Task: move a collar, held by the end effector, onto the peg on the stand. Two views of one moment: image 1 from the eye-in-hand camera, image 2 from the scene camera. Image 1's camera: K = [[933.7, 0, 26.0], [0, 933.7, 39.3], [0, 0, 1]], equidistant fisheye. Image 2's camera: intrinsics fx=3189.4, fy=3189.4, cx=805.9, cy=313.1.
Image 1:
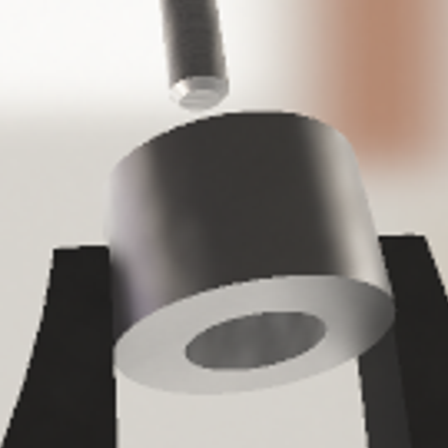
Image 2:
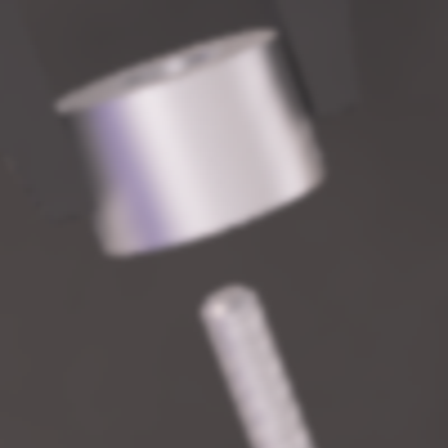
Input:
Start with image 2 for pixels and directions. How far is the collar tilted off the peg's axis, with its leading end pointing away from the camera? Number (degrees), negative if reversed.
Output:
-8.2
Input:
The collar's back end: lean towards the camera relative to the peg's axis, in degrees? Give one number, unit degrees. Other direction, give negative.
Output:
-8.2
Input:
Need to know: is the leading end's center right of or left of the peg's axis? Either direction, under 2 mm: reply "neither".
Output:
Right
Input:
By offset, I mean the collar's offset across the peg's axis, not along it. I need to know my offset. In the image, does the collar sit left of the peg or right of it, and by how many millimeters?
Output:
Right of it, 2.7 mm
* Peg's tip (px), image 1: (200, 100)
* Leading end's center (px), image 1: (229, 188)
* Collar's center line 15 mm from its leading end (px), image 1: (249, 302)
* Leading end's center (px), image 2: (216, 212)
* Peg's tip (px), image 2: (225, 295)
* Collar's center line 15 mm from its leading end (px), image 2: (176, 105)
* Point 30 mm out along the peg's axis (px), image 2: (147, 89)
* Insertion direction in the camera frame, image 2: [0.27, 0.89, 0.37]
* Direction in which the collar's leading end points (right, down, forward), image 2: [0.30, 0.92, 0.24]
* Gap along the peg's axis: 11.5 mm
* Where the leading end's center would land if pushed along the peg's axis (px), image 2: (245, 290)
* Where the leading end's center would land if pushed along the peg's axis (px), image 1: (219, 104)
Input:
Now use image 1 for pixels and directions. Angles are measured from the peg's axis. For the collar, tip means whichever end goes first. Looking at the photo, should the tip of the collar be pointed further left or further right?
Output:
It should be pointed further right.
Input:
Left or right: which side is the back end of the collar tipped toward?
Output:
Right
